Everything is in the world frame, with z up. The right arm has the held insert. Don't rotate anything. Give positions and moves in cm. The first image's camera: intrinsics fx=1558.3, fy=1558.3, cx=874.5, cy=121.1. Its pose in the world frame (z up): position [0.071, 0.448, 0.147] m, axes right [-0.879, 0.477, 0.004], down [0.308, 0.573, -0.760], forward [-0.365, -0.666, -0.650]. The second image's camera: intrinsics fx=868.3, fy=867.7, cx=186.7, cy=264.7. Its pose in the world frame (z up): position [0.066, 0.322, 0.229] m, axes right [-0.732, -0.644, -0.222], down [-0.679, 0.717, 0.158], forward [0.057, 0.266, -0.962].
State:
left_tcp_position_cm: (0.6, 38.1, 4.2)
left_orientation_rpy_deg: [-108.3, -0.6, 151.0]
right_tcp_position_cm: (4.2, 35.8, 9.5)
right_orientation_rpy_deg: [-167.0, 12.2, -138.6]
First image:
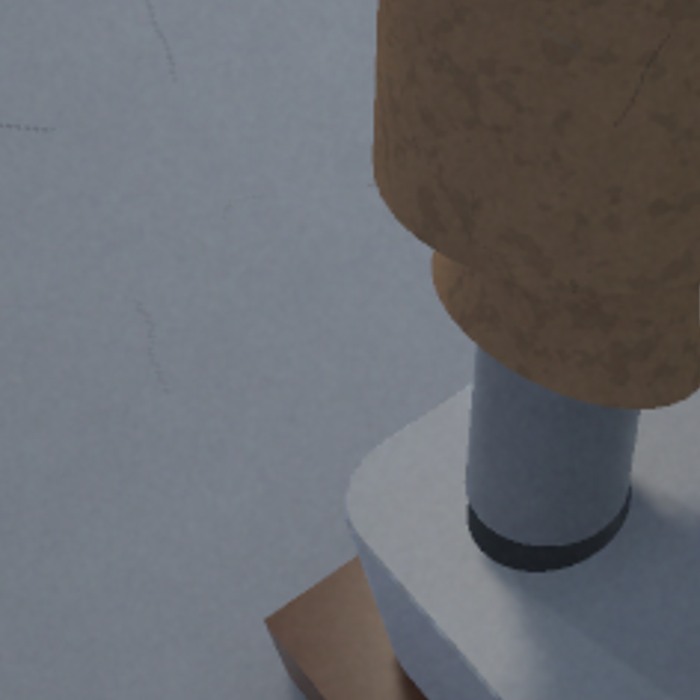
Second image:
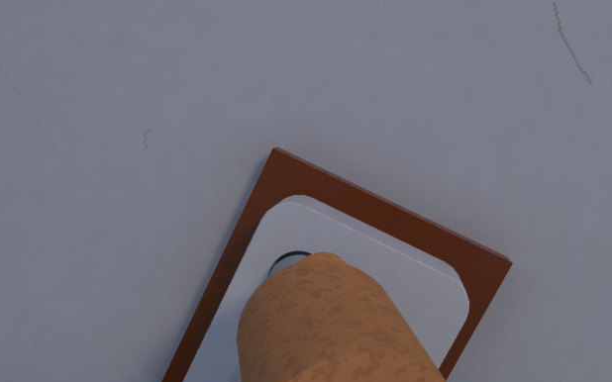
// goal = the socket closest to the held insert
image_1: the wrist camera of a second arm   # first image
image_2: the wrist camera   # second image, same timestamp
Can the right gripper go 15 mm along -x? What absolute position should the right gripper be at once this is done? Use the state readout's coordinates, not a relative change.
(2.7, 35.8, 9.5)
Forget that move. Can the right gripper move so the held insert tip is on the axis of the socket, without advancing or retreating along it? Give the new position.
(4.2, 35.8, 9.5)
